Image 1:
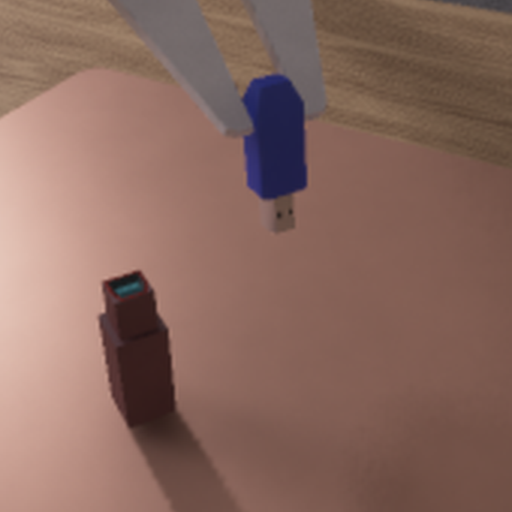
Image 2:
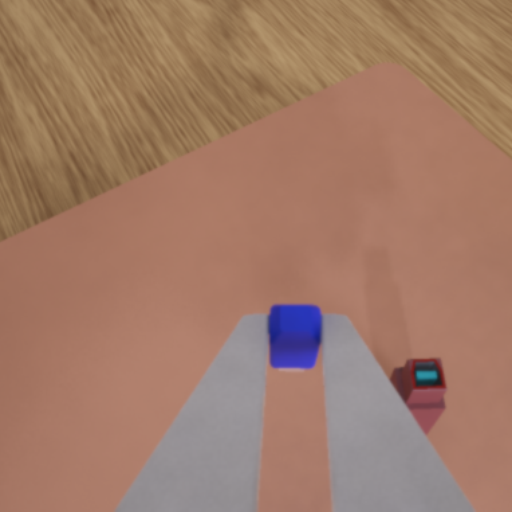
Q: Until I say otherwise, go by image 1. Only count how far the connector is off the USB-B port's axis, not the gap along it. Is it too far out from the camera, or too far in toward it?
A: Too far out from the camera, 14.1 mm.

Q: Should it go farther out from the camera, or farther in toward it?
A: Farther in toward the camera, 14.1 mm.

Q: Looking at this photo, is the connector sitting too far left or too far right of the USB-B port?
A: It's sitting too far right.

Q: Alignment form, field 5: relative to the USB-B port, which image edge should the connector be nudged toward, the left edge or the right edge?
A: Left edge

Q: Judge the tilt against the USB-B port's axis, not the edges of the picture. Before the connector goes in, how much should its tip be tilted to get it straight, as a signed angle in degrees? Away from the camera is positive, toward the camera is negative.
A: +6.1°

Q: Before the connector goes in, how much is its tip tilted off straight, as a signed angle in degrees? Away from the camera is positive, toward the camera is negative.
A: -6.1°

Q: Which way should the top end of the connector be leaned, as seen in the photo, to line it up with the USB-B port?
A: Right

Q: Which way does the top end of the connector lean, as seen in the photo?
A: Left

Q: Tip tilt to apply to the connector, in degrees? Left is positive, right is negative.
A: +3.4°
